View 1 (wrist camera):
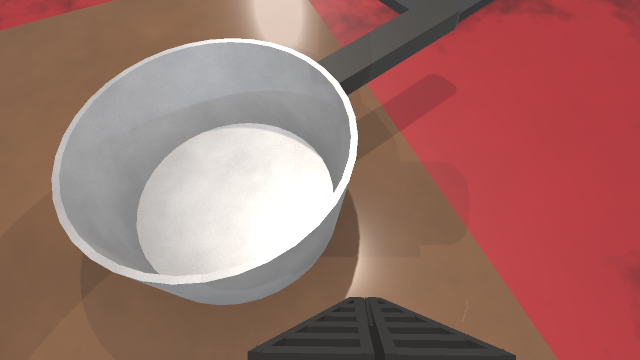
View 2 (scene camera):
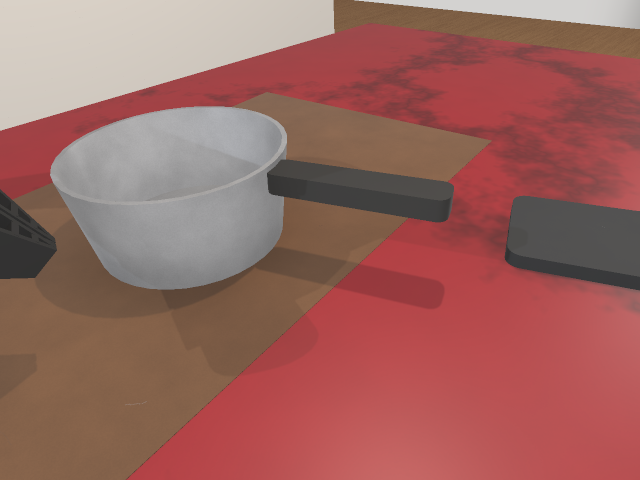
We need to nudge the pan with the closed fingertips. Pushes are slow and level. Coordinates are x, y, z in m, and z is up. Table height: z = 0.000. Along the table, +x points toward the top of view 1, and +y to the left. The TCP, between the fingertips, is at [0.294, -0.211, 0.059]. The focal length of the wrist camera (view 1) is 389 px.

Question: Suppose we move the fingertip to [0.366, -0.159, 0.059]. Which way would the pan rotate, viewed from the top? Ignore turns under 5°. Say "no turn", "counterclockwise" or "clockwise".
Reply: no turn
